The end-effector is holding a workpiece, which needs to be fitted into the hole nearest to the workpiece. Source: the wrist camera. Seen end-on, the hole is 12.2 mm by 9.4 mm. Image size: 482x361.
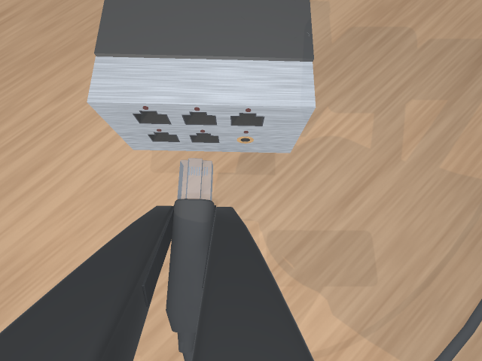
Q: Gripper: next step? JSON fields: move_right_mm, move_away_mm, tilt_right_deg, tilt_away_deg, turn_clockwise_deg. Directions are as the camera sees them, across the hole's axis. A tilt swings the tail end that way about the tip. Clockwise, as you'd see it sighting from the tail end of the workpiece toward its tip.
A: {"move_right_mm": 0.0, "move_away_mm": 0.0, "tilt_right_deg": 0, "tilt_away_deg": 0, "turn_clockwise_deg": 0}
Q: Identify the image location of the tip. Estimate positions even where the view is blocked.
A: [197, 162]
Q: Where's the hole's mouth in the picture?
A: [199, 120]
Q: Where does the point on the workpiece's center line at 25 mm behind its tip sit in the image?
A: [193, 229]
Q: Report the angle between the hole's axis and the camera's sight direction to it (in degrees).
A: 62
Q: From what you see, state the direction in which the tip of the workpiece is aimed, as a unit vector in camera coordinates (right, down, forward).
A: [0.02, -0.96, 0.27]
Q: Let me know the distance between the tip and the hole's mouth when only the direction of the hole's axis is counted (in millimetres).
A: 18.0
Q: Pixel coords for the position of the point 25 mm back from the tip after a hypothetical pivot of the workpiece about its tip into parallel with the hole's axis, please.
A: [193, 229]
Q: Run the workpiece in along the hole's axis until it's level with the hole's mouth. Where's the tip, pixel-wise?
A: [199, 120]
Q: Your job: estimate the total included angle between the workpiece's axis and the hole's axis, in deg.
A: 0
